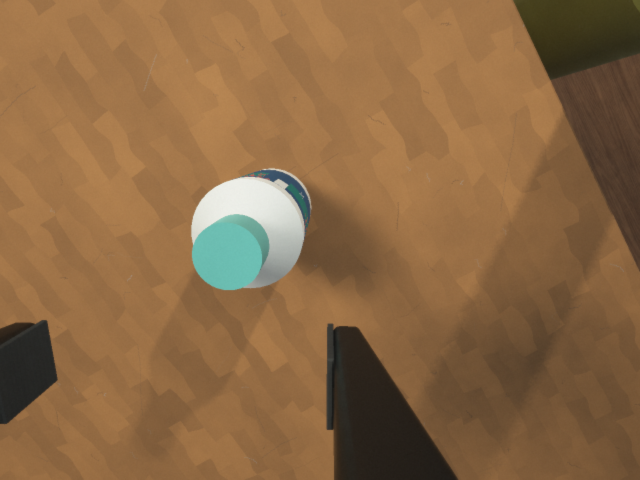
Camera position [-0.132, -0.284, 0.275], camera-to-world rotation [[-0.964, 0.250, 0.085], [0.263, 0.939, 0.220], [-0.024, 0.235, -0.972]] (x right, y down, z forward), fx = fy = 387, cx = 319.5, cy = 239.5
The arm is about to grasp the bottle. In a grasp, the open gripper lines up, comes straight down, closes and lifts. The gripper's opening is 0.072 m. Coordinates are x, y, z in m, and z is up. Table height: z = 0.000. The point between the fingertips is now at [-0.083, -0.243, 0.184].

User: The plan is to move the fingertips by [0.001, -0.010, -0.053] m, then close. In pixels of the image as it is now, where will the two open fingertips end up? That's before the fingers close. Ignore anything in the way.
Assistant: [134, 258] and [319, 260]

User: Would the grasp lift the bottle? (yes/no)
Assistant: no

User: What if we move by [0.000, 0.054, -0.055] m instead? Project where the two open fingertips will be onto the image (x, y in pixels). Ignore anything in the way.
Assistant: [193, 395] and [360, 397]
